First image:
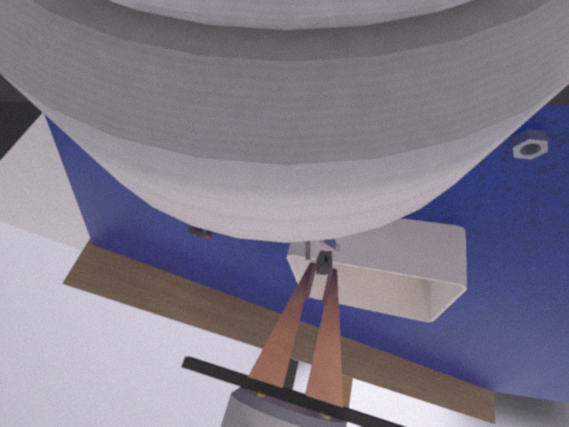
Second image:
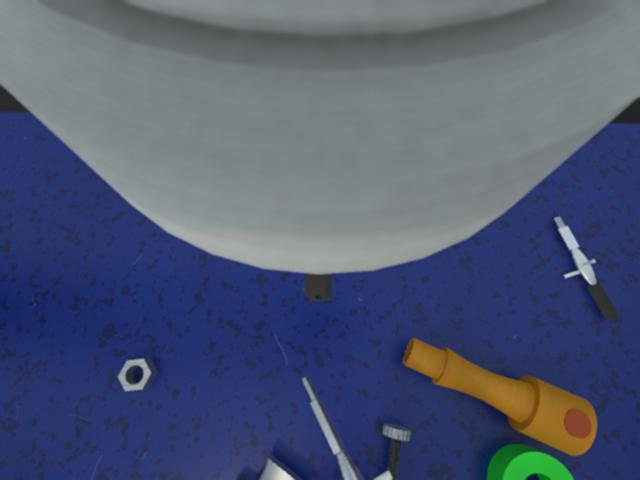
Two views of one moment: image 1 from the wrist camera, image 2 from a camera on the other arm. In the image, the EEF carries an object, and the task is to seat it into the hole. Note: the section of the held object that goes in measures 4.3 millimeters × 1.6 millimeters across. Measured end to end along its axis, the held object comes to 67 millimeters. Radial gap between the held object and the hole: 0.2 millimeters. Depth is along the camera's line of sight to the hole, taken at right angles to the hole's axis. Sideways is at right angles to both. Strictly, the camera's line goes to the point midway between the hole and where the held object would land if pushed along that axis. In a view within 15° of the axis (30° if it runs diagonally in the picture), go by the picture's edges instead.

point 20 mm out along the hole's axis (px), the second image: (316, 358)
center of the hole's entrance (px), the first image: (326, 258)
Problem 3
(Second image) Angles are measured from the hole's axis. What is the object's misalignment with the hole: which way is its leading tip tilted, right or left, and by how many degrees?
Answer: Left, 29 degrees
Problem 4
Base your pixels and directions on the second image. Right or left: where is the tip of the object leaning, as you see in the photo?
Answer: left
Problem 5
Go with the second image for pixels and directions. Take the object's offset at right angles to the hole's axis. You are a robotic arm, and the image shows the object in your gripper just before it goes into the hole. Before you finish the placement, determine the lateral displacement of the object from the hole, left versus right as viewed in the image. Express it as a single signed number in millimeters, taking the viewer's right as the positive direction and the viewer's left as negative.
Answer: -3 mm
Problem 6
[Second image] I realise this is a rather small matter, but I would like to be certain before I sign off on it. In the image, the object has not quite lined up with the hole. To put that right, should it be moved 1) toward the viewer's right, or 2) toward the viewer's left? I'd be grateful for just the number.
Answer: 1
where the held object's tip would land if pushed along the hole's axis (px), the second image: (308, 297)
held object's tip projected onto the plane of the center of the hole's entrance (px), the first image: (331, 259)
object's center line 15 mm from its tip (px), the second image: (328, 426)
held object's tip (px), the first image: (339, 247)
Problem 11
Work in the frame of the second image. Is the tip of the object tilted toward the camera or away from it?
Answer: away
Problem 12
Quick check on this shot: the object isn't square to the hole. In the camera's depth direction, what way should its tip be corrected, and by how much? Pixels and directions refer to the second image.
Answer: Toward the camera, 8°
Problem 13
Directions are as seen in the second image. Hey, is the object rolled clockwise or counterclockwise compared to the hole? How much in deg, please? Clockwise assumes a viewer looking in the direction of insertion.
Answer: Unclear from this view: somewhere between 10° clockwise and 23° counterclockwise. I'd look again from closer, or from another side.
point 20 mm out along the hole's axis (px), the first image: (330, 250)
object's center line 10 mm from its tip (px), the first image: (331, 242)
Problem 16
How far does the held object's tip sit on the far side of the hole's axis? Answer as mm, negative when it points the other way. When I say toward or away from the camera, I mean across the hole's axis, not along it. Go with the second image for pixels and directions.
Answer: 1
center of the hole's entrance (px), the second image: (318, 297)
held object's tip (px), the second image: (305, 378)
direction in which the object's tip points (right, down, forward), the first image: [0.51, 0.34, 0.79]
